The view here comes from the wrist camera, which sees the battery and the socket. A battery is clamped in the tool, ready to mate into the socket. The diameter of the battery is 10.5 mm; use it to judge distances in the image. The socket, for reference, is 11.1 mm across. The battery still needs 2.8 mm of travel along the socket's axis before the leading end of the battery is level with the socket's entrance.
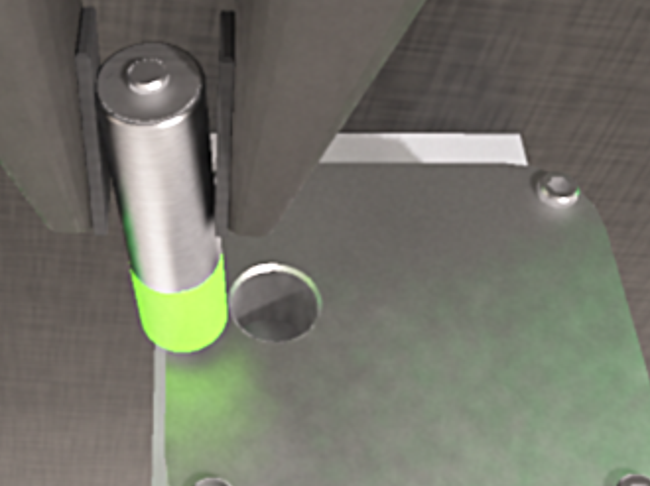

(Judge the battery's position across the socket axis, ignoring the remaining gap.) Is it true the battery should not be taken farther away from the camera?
No

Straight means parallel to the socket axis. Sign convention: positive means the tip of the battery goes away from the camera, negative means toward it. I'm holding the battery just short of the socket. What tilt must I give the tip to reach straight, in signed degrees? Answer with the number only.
-4

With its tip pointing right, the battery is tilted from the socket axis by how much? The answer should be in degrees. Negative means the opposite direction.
4

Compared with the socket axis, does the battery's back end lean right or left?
left

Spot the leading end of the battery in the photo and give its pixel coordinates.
[184, 314]

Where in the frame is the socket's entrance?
[275, 303]

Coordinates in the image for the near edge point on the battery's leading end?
[181, 351]

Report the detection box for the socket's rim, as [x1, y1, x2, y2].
[232, 268, 318, 339]

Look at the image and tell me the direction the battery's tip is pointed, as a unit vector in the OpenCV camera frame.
[0.03, 0.57, 0.82]

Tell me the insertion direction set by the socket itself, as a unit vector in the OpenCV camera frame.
[-0.03, 0.62, 0.78]

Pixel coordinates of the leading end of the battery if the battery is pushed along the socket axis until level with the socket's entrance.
[184, 327]
